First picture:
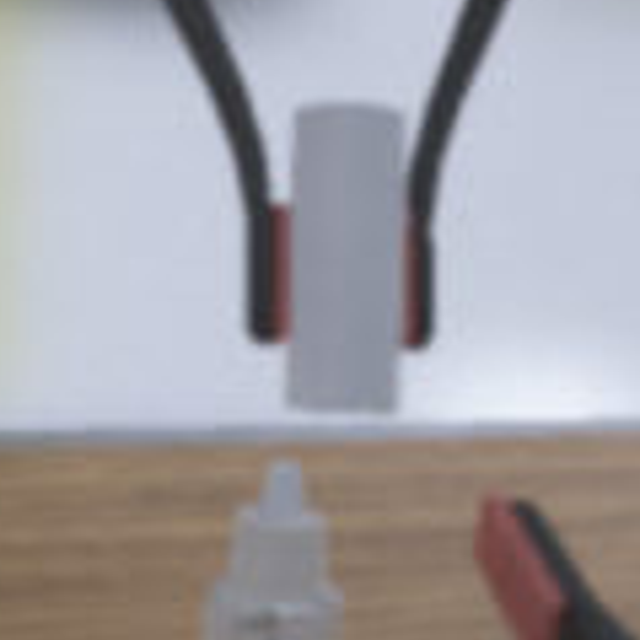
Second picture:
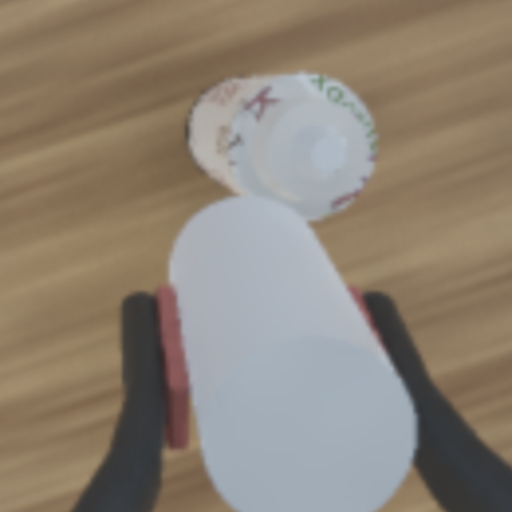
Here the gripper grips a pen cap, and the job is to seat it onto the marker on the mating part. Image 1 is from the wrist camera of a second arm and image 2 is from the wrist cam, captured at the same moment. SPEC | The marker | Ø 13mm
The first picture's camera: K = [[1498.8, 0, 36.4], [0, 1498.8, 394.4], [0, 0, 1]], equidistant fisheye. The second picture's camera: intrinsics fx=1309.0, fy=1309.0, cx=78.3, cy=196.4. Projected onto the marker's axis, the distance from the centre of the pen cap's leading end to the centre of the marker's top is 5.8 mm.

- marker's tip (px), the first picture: (285, 466)
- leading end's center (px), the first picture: (341, 410)
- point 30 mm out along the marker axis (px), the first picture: (300, 234)
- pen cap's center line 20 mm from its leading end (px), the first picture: (346, 266)
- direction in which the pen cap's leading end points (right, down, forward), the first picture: [-0.05, 1.00, -0.03]
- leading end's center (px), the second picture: (245, 268)
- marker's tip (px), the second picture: (329, 154)
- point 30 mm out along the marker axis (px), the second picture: (394, 170)
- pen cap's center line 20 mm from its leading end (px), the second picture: (270, 335)
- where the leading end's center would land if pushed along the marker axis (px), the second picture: (238, 261)
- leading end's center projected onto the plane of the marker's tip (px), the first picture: (338, 451)

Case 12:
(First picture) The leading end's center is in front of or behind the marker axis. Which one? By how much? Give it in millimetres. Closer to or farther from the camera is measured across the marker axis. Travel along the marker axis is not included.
13.7 mm behind

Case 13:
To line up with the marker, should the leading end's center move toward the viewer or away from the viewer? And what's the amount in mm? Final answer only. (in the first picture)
13.7 mm toward

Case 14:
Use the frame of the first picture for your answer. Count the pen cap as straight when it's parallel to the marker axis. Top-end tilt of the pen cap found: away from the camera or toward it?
The top end is tilted 10° away from the camera.

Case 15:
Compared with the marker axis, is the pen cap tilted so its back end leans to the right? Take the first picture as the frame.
no

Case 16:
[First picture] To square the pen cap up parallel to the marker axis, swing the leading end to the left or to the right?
left

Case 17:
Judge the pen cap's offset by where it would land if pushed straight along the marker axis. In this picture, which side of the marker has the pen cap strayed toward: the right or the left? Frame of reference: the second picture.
It has strayed toward the left.
